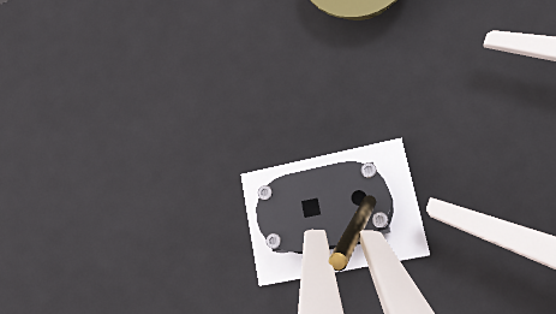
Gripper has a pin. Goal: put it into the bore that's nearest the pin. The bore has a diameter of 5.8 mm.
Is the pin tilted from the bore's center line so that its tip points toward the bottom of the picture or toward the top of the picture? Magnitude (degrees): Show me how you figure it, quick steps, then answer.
Tip at (369, 201)
50 mm back along its center line: (349, 240)
If it were straight, that would be at (353, 179)
The difference has a component of 58.9 px toward the bottom of the picture
At about 3.47 px/mm, that's 58.9 / 3.47 = 17.0 mm
Its top leans asin(17.0 / 50) = 20° that way, so its tip points toward the top of the picture
Answer: 20 degrees up
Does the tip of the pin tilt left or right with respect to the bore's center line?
right
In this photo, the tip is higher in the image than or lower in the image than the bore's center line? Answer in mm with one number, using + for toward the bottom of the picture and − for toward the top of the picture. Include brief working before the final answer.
Tip at (369, 201), bore at (358, 197)
Gap along the axis ≈ 2.4 mm
Pushed straight in, it lands at (370, 202)
Its miss has a component of 4.8 px toward the bottom of the picture
Scale that way ≈ 2.69 px/mm
Offset = 4.8 / 2.69 = 1.8 mm
Answer: 1.8
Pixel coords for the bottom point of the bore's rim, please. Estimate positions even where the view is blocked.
(359, 205)
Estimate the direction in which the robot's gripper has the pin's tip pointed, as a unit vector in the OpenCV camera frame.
[0.31, -0.12, 0.94]
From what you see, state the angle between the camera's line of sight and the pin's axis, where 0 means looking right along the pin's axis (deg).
15
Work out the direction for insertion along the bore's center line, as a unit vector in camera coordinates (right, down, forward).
[0.29, 0.23, 0.93]
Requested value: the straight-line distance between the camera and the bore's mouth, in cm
23.3 cm
